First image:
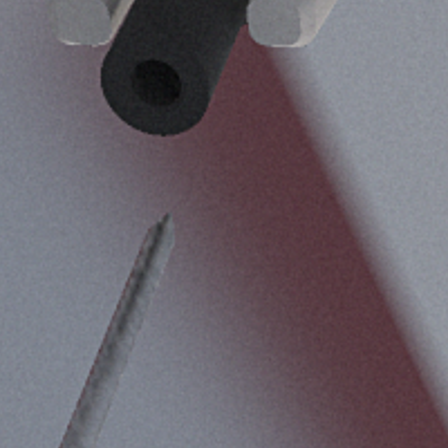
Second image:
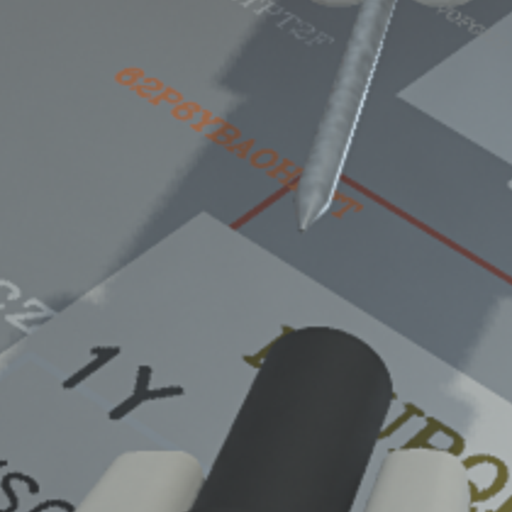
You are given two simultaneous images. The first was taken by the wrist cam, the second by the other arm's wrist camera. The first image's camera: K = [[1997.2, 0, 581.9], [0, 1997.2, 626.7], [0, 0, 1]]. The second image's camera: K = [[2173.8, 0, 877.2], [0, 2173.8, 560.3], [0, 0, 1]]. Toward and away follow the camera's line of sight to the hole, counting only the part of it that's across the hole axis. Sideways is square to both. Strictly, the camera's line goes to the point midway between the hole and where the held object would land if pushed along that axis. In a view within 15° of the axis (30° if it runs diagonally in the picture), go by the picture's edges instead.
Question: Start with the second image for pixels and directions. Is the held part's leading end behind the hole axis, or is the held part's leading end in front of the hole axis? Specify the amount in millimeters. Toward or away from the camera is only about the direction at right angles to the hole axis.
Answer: in front, 9 mm
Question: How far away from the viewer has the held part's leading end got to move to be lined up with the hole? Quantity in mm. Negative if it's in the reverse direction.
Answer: 9
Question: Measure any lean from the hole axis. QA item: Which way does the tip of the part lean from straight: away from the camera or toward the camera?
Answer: The tip leans 3° away from the camera.
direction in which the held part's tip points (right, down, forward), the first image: [0.08, -0.71, 0.70]
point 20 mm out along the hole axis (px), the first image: (97, 209)
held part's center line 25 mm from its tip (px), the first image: (93, 404)
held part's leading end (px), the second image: (301, 231)
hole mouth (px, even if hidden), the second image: (327, 383)
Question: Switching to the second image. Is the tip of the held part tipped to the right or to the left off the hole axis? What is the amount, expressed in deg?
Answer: right, 4°
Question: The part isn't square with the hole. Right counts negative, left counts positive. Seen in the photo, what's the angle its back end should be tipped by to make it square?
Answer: -4°
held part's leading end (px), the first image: (170, 213)
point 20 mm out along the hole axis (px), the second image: (386, 246)
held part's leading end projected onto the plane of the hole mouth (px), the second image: (297, 238)
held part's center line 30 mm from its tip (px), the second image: (372, 20)
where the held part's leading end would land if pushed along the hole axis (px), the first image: (172, 207)
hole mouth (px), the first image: (155, 85)
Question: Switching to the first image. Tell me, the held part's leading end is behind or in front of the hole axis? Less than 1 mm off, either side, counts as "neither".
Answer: behind
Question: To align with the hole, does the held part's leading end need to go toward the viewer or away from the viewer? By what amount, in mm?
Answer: toward, 10 mm
